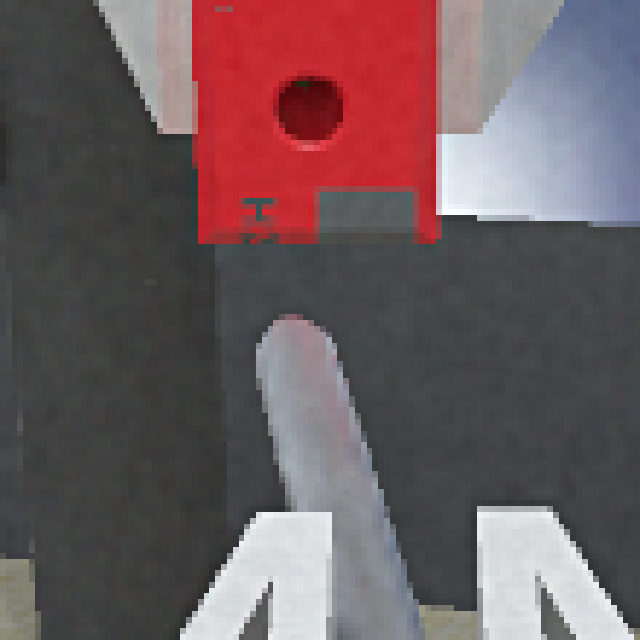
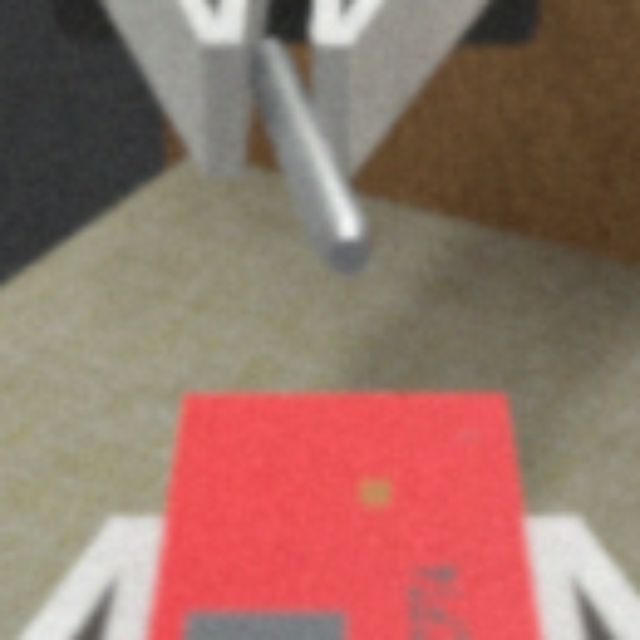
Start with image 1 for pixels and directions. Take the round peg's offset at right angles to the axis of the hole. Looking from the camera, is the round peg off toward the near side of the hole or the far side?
Near side
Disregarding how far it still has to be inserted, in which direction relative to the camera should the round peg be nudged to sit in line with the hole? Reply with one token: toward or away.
away
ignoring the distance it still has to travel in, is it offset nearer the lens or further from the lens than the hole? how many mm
nearer the lens, 1.5 mm
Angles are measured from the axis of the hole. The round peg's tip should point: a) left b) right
b
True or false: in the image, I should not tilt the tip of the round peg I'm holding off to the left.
True
